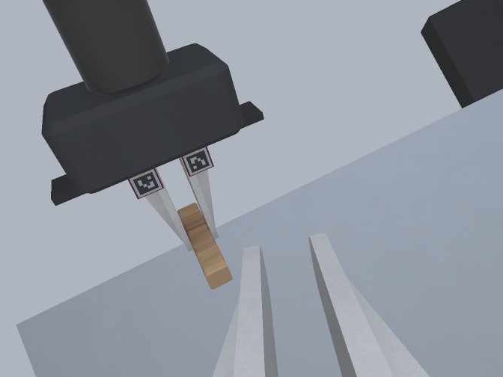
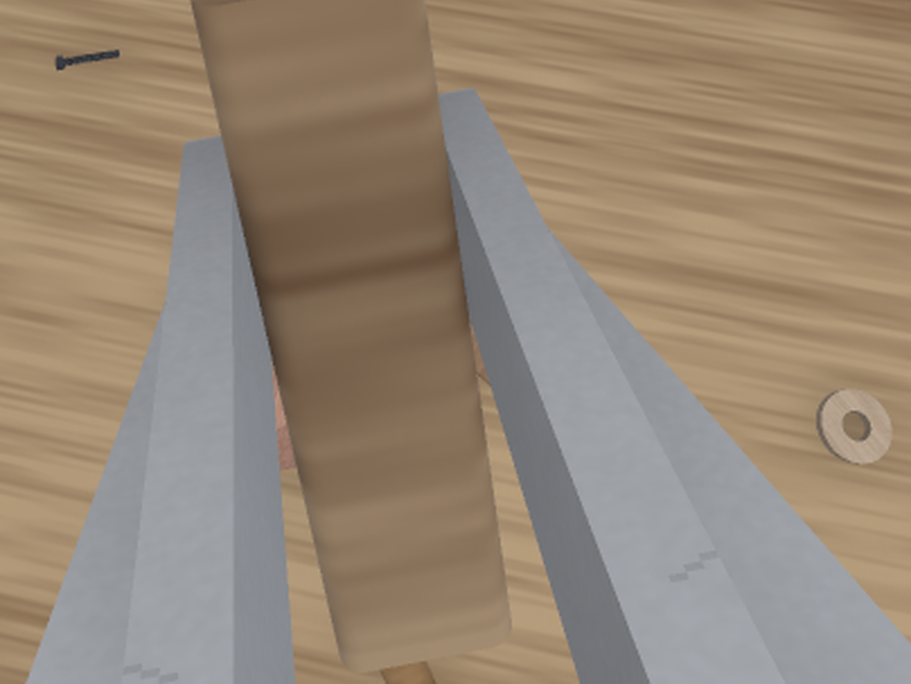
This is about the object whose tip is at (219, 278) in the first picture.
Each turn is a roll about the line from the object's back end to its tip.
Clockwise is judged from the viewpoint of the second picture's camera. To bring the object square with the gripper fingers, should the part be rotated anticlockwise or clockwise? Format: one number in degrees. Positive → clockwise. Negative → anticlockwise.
0.0
